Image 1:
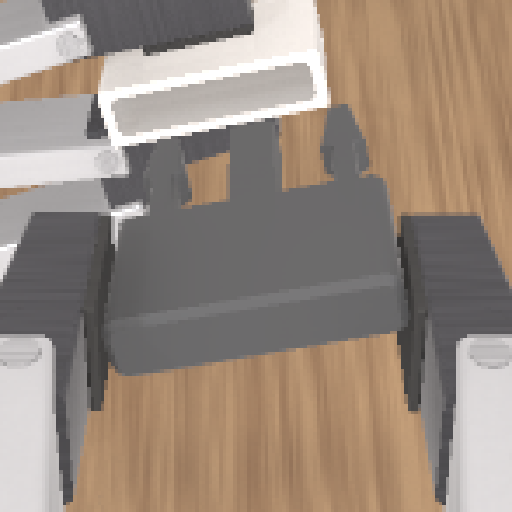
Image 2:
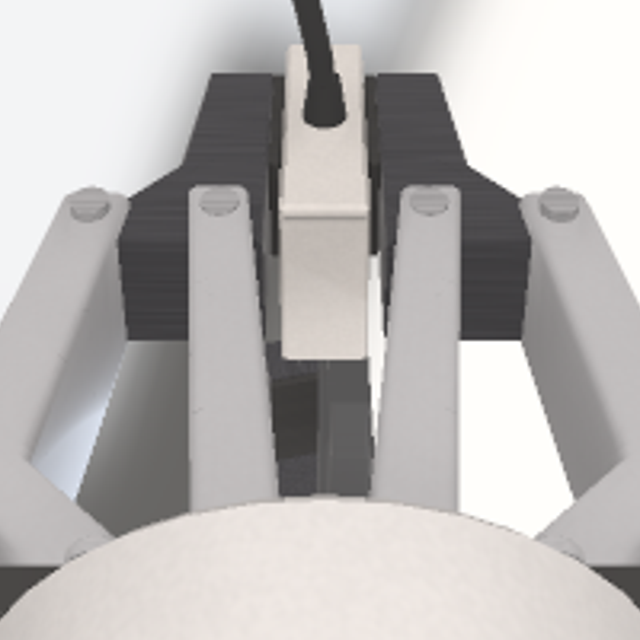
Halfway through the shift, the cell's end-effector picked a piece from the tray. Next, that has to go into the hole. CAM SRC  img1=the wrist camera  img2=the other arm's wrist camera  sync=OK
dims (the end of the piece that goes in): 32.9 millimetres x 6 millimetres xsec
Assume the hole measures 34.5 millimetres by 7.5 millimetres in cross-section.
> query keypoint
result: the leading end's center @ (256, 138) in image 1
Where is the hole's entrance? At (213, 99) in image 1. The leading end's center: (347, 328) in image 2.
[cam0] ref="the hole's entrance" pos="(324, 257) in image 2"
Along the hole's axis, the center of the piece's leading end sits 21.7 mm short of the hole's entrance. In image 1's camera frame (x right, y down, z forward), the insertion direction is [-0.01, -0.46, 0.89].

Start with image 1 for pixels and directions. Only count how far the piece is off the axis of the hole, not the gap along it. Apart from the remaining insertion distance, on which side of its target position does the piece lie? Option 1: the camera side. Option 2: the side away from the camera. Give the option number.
1

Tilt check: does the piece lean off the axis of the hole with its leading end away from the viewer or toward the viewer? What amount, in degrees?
0.0 degrees

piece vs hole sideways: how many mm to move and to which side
7.0 mm, left

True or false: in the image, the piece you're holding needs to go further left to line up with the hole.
True

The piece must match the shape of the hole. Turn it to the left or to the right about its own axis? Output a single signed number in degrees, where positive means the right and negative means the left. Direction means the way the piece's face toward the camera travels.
-0.7

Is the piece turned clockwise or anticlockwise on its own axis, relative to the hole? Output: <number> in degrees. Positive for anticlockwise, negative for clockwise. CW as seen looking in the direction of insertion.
-0.7

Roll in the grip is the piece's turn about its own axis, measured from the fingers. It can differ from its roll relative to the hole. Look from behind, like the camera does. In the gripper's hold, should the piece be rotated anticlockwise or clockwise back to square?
It should be rotated clockwise by 12.3 degrees.

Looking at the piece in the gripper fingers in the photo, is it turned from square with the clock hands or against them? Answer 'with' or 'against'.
against

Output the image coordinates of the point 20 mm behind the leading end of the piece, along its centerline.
(255, 212)

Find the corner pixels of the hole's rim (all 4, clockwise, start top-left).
(108, 100), (309, 60), (318, 99), (120, 137)

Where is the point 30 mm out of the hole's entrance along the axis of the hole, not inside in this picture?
(206, 198)

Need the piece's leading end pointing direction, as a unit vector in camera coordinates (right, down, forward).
[-0.01, -0.46, 0.89]

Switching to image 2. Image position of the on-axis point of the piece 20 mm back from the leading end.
(346, 418)

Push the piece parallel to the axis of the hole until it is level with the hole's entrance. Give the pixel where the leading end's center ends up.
(348, 220)

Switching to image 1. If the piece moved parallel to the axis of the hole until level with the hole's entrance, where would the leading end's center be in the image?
(256, 71)
